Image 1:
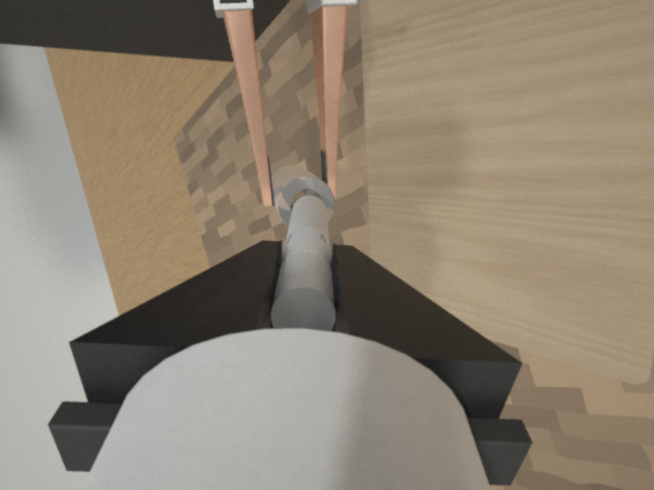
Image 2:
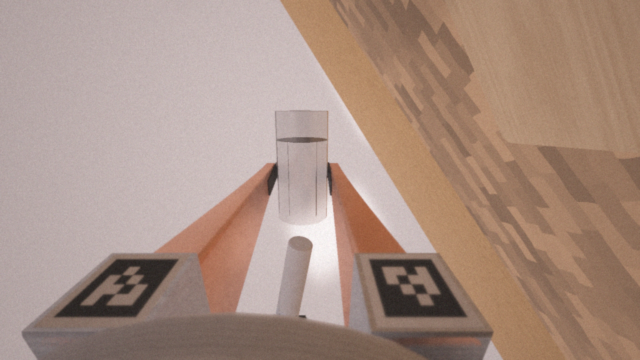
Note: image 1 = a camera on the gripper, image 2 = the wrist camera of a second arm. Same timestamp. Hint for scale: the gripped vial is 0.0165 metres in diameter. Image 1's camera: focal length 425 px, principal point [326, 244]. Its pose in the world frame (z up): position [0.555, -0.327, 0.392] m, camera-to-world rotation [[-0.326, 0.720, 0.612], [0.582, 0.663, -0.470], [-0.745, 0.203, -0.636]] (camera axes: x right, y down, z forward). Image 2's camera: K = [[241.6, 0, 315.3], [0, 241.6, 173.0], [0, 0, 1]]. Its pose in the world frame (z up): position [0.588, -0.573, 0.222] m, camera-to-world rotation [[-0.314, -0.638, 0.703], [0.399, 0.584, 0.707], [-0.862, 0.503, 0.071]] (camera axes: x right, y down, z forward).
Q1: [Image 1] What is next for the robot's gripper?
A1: Swing the gripped vial's tail end 10° right and 4° up in the image, pivoting on its leading end. Move the gripped vial 2 mm right. Then push it straight in.
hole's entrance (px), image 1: [306, 204]
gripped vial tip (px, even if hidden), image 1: [309, 211]
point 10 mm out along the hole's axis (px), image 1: [309, 208]
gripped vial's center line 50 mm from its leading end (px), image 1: [307, 246]
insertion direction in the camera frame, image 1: [-0.20, -0.27, 0.94]
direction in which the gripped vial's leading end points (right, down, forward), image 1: [-0.02, -0.33, 0.94]
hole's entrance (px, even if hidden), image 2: [303, 215]
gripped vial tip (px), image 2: [300, 242]
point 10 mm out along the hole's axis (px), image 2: [303, 229]
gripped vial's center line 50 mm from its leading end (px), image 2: [289, 302]
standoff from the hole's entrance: 19 mm
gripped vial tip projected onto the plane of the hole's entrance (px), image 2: [300, 215]
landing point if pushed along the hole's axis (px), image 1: [303, 204]
